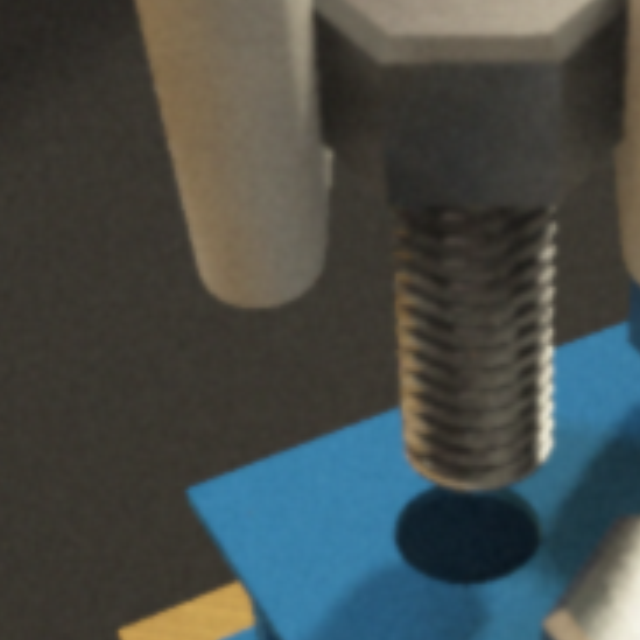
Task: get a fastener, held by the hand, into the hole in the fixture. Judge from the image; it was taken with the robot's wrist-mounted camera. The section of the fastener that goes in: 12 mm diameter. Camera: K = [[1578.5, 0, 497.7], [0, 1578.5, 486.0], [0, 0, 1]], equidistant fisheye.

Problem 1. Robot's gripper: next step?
Move the fastener 1 mm left. Then push it straight in.
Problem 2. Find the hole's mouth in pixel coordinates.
x=467, y=530
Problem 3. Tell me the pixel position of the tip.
x=476, y=445
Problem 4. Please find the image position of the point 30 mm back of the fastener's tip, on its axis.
x=471, y=112
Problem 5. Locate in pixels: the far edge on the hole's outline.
x=467, y=480
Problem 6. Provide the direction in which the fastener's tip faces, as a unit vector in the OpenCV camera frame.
[0.00, 0.73, 0.69]
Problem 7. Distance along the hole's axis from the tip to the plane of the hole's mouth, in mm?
10 mm
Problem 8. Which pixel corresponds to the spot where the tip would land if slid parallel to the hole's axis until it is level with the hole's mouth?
x=478, y=532
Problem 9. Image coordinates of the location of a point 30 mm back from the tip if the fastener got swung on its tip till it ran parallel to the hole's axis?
x=471, y=112
